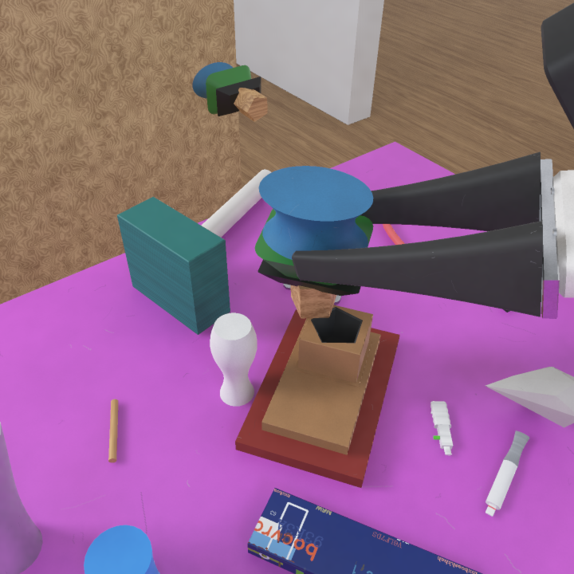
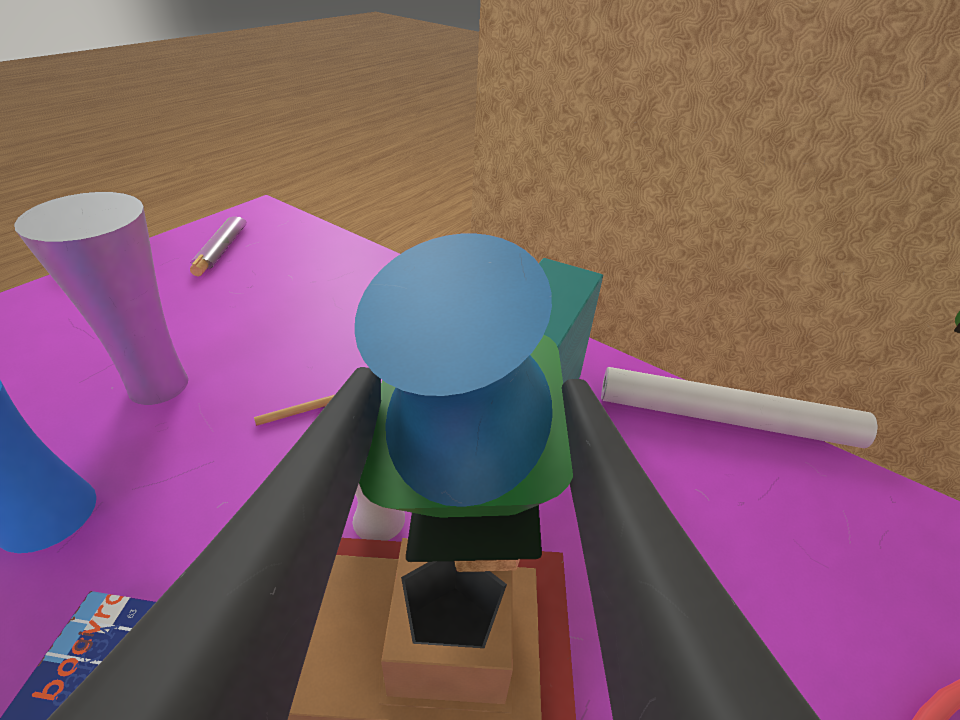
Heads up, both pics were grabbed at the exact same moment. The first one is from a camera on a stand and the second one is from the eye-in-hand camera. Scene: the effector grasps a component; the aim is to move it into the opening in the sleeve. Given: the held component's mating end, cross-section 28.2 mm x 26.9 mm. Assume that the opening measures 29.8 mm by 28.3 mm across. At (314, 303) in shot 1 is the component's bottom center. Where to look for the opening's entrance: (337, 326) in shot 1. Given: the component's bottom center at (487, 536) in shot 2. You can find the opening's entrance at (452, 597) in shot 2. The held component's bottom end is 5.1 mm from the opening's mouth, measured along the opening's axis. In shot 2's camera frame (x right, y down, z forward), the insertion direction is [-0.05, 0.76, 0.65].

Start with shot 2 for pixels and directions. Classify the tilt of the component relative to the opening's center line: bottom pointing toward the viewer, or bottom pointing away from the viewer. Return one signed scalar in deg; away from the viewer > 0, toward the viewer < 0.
0
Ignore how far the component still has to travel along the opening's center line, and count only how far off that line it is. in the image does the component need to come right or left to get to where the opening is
left
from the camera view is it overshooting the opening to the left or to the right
to the right
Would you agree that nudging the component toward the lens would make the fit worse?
No
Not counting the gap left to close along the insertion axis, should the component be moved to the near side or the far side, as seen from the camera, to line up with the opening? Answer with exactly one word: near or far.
near
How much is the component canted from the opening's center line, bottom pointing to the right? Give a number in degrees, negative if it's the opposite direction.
8
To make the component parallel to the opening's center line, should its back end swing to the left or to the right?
Right
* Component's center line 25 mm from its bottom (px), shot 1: (314, 276)
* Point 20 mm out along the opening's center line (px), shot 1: (339, 302)
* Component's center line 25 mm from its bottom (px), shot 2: (480, 487)
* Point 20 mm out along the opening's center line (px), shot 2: (453, 561)
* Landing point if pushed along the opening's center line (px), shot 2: (486, 545)
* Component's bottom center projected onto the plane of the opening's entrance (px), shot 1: (313, 309)
